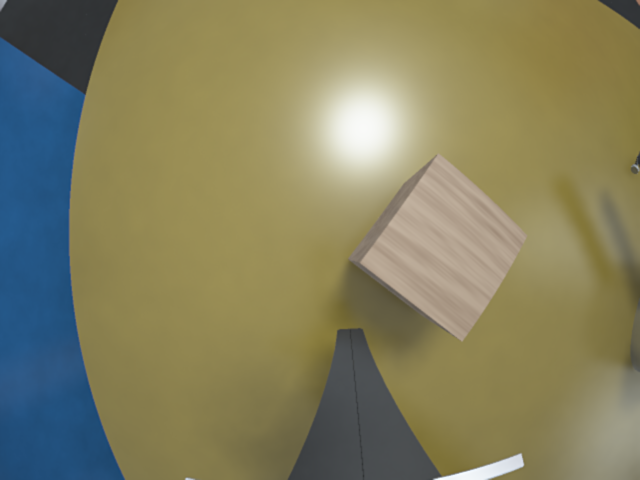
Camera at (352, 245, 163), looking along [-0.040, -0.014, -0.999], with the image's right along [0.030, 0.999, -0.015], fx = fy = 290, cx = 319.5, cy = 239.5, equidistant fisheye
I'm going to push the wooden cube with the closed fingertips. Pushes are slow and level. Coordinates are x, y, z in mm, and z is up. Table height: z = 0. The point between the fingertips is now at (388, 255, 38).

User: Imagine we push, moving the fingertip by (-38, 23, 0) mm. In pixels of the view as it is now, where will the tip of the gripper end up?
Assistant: (399, 245)

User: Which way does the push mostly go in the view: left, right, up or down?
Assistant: up

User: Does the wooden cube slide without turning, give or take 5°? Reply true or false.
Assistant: false
